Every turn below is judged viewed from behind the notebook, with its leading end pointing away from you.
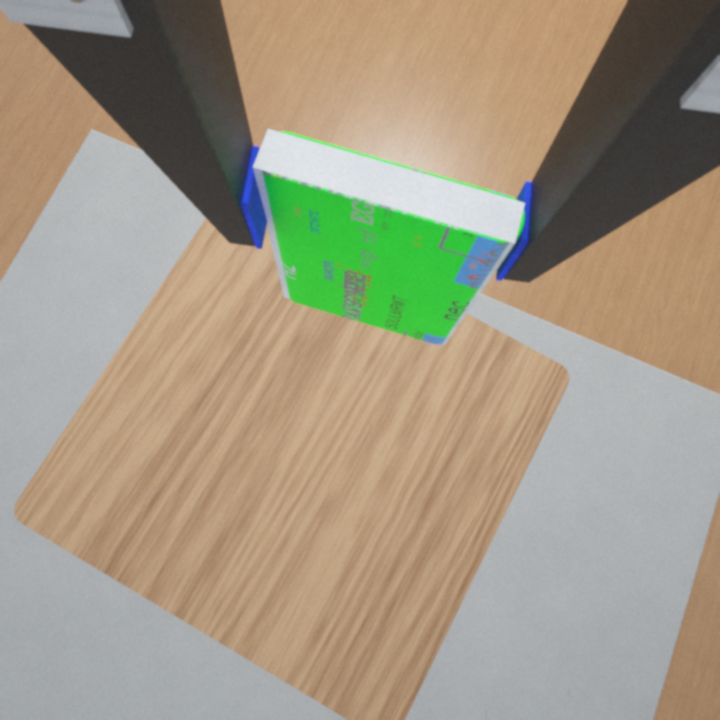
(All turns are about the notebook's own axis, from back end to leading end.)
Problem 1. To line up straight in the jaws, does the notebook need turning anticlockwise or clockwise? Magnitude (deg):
anticlockwise, 9°
